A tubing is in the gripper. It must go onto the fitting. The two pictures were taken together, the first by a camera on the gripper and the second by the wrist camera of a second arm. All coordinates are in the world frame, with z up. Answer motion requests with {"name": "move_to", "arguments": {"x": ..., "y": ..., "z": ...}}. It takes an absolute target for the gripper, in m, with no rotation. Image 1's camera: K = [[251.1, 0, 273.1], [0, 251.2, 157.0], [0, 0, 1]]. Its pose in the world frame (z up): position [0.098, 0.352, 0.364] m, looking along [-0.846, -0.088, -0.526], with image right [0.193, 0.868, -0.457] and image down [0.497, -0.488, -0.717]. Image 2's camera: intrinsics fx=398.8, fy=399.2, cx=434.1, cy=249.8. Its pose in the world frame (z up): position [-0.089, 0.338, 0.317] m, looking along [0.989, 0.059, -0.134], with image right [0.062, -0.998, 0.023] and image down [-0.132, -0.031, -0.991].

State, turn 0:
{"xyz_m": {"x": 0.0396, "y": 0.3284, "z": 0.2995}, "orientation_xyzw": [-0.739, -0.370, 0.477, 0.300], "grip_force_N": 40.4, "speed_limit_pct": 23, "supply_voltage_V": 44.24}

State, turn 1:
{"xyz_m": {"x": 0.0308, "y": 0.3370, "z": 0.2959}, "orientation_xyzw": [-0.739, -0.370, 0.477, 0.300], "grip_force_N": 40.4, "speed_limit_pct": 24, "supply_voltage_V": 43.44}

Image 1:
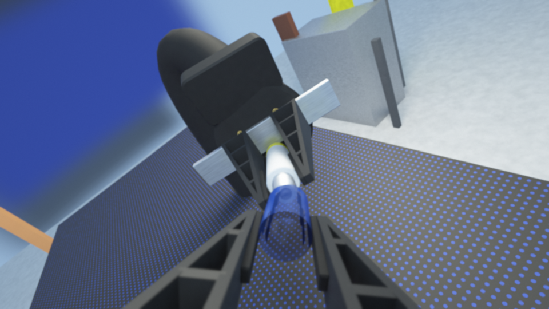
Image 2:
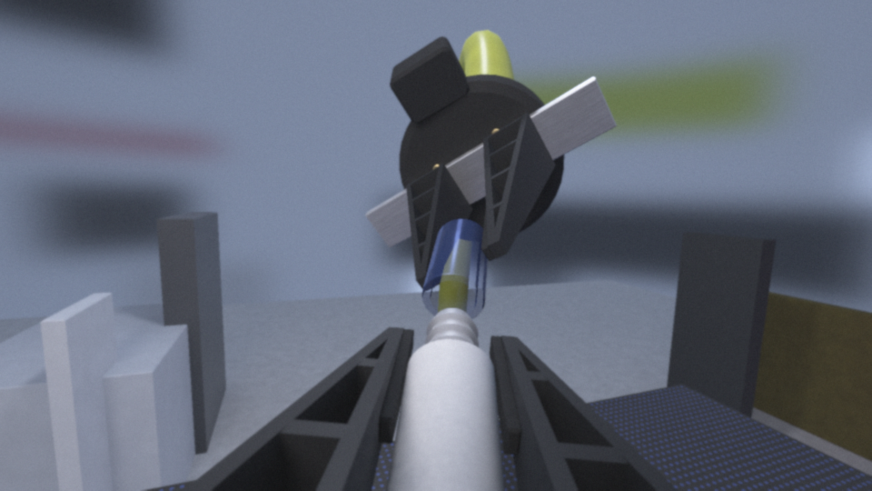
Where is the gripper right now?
{"x": 0.0308, "y": 0.3370, "z": 0.2959}
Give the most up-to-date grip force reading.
40.4 N
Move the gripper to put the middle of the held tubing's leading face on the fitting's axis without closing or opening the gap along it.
{"name": "move_to", "arguments": {"x": 0.0308, "y": 0.3369, "z": 0.2960}}
